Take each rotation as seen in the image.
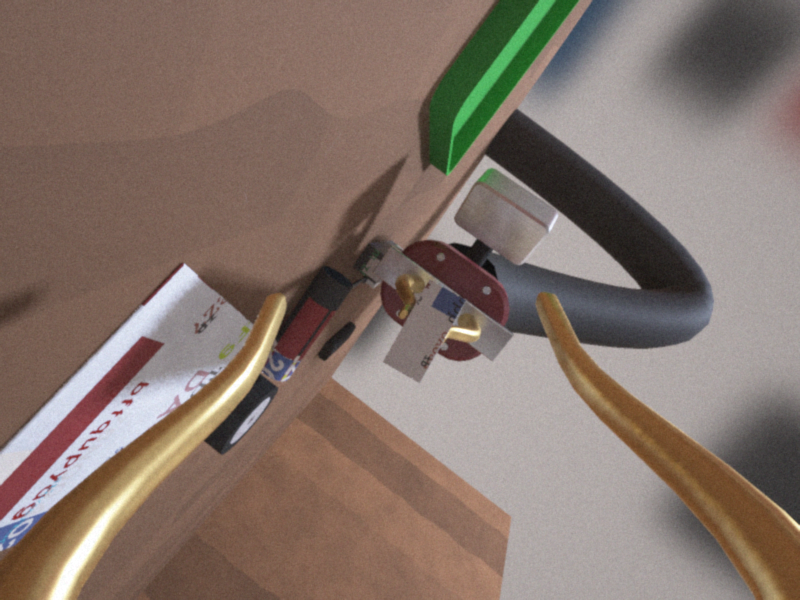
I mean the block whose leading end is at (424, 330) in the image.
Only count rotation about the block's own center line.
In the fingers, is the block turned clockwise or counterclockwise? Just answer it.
Counterclockwise
